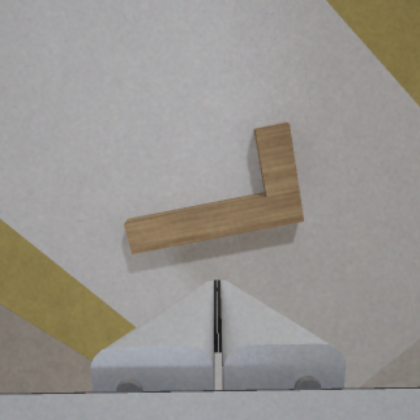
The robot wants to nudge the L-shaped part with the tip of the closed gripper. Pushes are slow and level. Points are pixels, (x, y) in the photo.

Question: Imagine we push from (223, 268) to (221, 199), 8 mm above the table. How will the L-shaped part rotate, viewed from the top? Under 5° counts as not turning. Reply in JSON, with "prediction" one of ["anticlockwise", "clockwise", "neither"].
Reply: {"prediction": "clockwise"}
